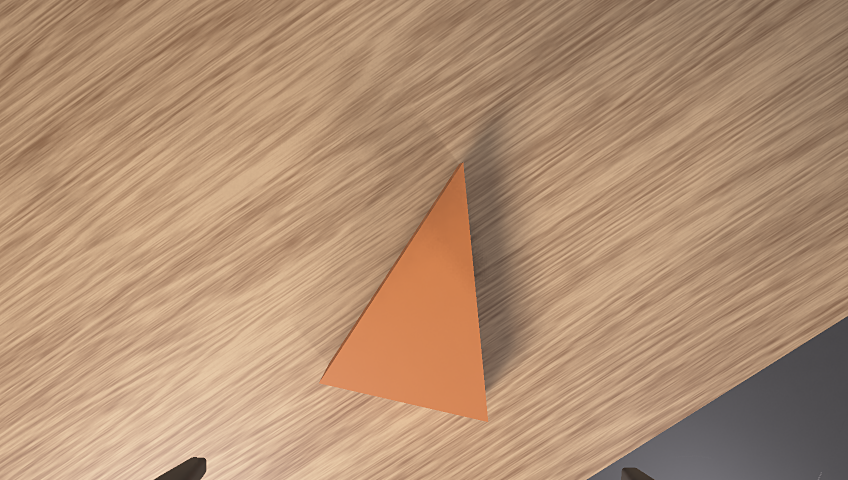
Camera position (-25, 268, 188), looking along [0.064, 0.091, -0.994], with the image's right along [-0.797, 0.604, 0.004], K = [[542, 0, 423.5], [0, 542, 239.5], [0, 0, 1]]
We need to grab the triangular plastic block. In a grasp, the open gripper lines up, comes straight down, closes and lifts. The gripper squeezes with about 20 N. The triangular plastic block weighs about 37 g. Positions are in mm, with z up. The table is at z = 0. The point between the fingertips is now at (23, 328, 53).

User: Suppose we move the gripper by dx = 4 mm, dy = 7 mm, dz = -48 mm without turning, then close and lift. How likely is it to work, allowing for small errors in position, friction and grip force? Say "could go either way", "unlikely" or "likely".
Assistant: unlikely
